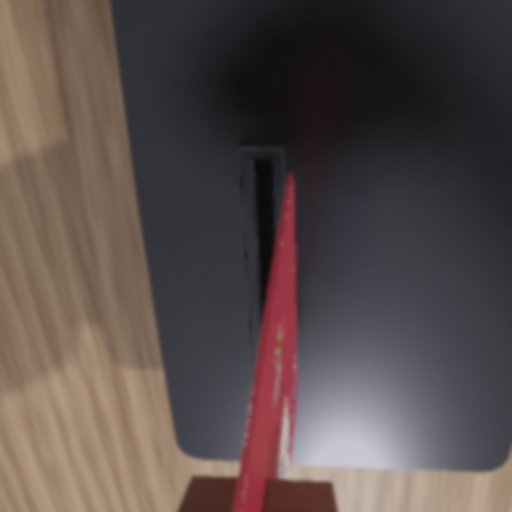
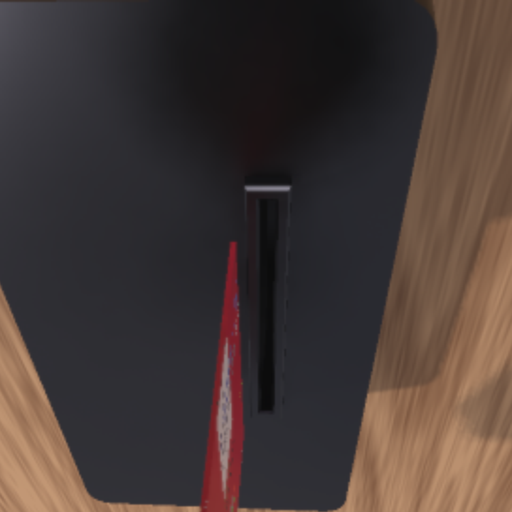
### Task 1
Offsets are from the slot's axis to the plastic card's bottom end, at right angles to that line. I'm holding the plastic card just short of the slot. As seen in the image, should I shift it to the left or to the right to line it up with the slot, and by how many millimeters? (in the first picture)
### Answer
To the left, 5.4 mm
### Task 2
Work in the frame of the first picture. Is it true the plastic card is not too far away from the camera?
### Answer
Yes
